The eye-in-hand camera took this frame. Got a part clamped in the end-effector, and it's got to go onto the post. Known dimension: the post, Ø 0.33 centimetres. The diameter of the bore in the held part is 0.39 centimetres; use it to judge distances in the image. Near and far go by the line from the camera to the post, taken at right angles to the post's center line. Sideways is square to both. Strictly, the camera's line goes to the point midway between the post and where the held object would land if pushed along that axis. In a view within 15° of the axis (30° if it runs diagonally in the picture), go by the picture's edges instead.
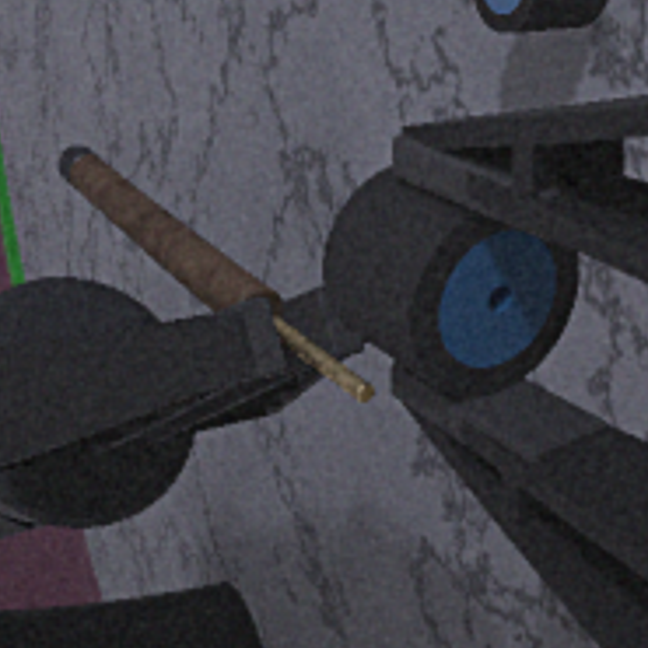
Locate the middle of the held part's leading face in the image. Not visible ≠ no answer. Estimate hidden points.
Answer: (403, 250)

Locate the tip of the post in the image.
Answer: (366, 394)

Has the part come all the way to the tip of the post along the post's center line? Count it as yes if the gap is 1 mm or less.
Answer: no

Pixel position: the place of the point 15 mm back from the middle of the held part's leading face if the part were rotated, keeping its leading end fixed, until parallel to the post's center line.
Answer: (468, 283)

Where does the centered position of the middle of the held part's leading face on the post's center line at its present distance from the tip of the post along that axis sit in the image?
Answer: (379, 403)

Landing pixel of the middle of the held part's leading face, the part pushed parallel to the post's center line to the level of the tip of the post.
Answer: (390, 243)
